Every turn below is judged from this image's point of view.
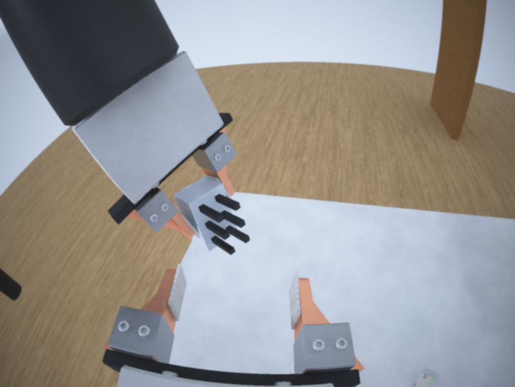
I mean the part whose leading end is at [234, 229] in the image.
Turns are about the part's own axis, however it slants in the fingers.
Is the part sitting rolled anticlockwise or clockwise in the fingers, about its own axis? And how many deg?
14° clockwise

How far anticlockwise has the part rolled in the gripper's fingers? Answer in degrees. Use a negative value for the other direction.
-14
